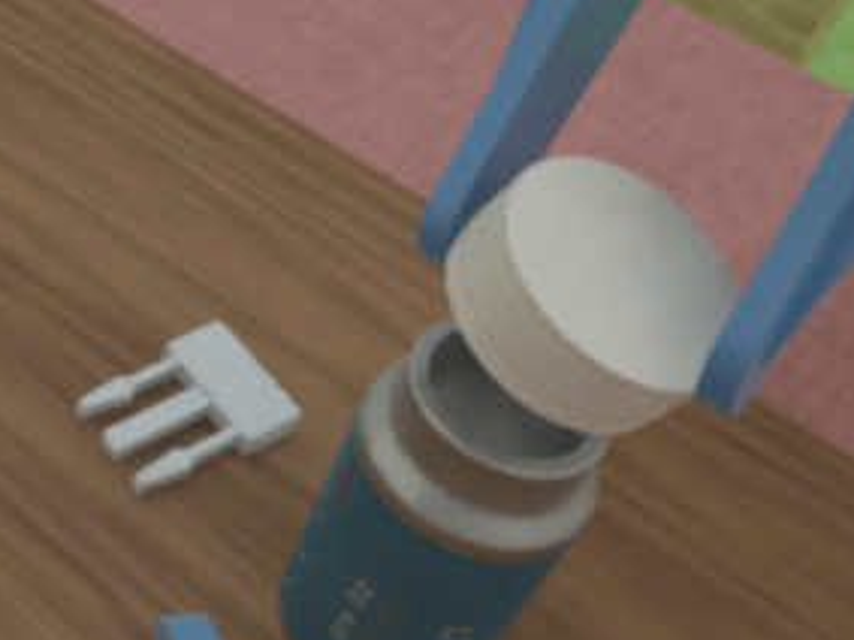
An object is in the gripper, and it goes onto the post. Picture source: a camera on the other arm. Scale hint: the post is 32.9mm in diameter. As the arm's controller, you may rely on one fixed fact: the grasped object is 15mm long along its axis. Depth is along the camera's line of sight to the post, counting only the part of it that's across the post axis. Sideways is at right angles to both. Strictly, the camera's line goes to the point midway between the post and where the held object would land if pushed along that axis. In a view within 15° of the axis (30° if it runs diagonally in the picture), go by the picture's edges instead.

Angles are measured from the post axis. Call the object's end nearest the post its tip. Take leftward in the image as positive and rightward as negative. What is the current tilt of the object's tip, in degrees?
16°
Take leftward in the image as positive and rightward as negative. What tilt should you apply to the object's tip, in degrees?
-16°
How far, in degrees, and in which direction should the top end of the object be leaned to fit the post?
16° to the left
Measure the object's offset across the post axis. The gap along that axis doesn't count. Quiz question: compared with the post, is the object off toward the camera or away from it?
Toward it
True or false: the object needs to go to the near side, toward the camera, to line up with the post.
False
